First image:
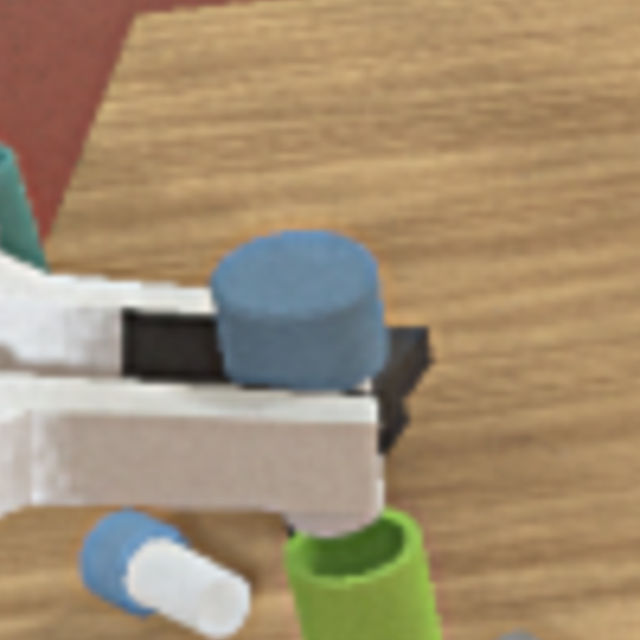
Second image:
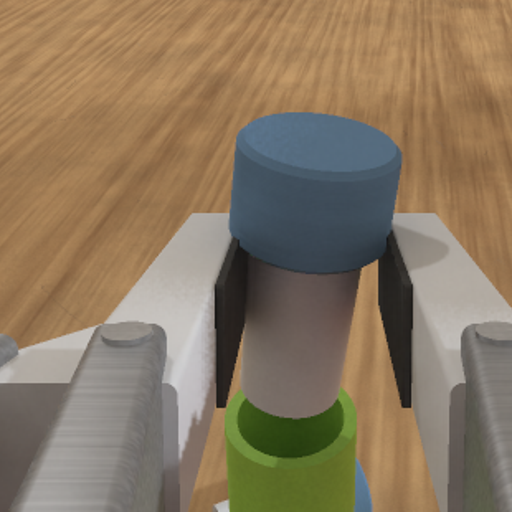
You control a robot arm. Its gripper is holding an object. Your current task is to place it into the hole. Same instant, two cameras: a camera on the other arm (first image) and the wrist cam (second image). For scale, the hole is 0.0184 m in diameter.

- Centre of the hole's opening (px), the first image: (352, 545)
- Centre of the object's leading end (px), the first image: (333, 504)
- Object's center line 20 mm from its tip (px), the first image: (315, 402)
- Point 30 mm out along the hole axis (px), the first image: (315, 384)
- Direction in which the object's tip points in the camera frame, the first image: [0.02, 0.74, 0.67]
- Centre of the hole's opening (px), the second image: (290, 416)
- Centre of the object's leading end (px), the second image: (289, 383)
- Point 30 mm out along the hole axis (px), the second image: (288, 267)
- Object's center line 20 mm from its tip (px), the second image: (302, 278)
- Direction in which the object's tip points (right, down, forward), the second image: [-0.11, 0.93, 0.34]
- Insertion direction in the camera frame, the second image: [0.00, 0.92, 0.39]
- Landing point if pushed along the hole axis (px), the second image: (290, 422)
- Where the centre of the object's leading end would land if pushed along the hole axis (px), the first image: (343, 547)

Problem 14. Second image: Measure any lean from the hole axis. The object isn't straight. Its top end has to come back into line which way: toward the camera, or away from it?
toward

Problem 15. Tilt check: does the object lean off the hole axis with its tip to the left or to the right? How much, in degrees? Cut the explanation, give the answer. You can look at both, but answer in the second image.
Left, 6.6°

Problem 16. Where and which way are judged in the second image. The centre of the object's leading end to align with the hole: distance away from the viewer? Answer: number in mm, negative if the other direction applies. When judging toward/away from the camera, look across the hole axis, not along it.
1.4

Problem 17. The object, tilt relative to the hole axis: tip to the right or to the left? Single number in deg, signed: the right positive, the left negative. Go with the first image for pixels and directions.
-2.4

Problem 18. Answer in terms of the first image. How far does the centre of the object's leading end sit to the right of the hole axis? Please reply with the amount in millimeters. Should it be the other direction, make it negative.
-1.4

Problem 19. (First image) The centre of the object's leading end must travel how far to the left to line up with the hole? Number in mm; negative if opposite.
-1.4
